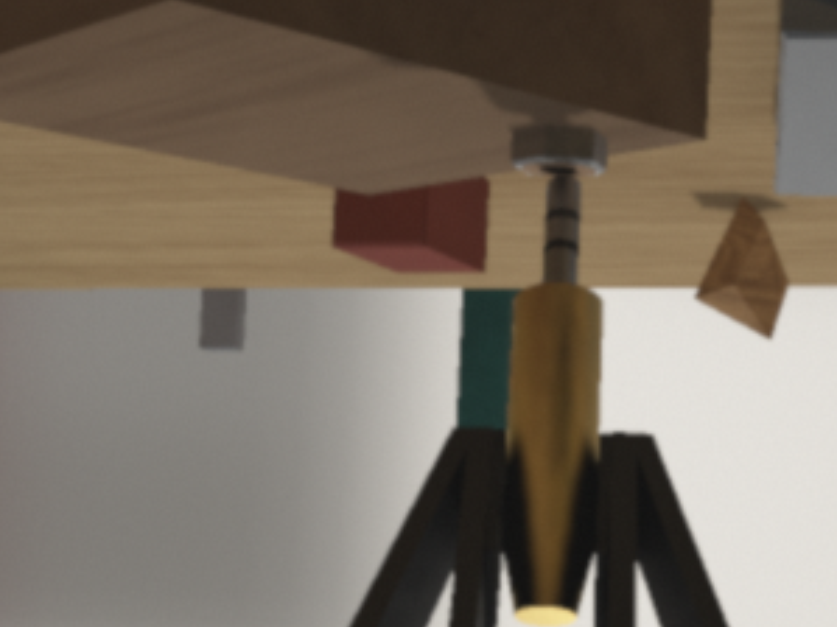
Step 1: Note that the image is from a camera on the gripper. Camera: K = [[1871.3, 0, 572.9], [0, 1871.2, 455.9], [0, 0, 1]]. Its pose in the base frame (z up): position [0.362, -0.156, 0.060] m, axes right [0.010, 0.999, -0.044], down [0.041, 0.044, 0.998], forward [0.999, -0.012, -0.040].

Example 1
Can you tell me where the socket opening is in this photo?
(558, 169)
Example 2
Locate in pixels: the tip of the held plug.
(564, 180)
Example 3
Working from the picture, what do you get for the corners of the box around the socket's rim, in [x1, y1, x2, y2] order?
[539, 165, 578, 173]
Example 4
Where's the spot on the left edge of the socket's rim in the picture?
(539, 168)
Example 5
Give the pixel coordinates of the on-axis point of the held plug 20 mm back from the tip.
(556, 358)
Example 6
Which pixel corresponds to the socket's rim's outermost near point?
(558, 166)
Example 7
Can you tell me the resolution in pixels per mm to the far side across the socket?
1.9
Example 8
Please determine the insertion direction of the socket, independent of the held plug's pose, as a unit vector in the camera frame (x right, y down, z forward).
[0.04, -1.00, 0.04]
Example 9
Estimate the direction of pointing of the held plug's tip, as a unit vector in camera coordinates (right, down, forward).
[0.03, -0.92, 0.39]
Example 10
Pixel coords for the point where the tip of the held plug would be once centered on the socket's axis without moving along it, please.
(558, 175)
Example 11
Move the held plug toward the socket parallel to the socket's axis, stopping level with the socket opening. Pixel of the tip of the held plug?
(564, 174)
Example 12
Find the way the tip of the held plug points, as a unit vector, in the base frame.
[0.36, -0.01, -0.93]
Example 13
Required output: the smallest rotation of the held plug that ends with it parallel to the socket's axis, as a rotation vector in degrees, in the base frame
[1, 21, 0]
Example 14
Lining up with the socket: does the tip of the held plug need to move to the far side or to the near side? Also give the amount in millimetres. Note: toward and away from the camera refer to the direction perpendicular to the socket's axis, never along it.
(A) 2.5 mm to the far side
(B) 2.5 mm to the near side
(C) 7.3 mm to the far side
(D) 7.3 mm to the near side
B
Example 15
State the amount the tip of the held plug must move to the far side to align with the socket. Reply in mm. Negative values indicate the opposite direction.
-2.5
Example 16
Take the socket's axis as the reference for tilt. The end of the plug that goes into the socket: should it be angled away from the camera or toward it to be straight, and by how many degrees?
Toward the camera, 20.9°
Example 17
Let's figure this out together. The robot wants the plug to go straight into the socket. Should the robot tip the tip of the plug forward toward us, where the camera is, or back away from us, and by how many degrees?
Forward toward us, 20.9 degrees.
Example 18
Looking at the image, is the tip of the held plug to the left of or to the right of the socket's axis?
Right
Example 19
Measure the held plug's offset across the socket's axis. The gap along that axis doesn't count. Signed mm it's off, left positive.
-0.6 mm
